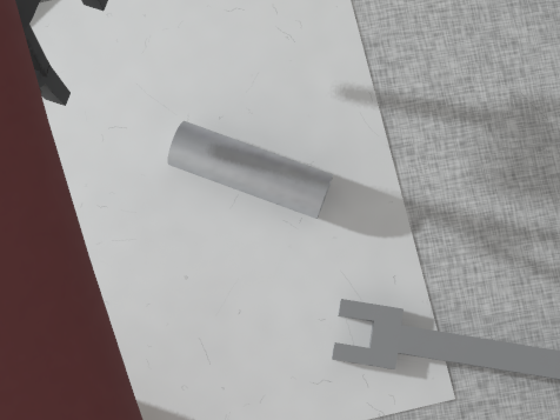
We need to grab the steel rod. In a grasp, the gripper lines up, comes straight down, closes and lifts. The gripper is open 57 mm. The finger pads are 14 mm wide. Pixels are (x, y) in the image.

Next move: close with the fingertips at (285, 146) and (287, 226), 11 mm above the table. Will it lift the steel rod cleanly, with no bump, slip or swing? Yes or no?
No
